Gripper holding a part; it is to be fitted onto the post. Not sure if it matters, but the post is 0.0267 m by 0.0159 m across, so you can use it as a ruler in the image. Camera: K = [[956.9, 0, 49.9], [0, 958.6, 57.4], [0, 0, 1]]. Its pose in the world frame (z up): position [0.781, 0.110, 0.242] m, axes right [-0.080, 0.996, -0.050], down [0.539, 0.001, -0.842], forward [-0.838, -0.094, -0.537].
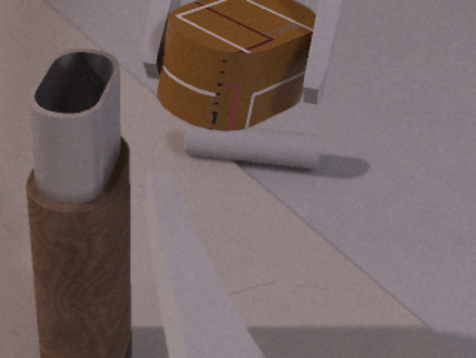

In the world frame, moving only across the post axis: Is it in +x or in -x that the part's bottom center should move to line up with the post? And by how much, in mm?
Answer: -x, 11 mm
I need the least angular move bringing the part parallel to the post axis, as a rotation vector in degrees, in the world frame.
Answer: [7, 5, 0]
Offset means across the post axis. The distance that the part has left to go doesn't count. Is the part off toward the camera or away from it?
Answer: toward
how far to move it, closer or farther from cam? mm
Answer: farther, 11 mm
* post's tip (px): [75, 81]
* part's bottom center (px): [230, 94]
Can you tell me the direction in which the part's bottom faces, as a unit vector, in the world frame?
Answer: [0.09, -0.13, -0.99]
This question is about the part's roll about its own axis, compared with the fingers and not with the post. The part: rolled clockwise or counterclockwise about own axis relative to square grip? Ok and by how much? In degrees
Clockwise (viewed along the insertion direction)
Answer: clockwise, 28.1°
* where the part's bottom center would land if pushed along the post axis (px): [228, 112]
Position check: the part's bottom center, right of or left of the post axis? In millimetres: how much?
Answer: right, 32 mm
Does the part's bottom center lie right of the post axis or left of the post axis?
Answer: right
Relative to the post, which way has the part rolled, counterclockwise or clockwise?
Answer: clockwise
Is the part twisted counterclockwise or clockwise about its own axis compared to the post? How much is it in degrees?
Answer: clockwise, 30.4°
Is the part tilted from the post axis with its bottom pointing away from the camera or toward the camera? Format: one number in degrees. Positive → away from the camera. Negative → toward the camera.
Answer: -5.3
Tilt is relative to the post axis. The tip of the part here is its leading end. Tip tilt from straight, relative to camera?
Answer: 5.3° toward the camera.
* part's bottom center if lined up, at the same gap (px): [74, 64]
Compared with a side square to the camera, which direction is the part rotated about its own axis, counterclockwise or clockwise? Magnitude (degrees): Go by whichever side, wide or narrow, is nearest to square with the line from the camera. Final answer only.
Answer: clockwise, 34.0°
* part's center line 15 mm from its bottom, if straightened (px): [234, 29]
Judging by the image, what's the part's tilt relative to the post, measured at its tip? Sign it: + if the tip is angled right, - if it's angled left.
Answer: -7.3°
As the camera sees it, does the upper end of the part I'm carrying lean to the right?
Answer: Yes
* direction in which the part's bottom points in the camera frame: [-0.08, 0.88, 0.47]
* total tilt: 9.0°
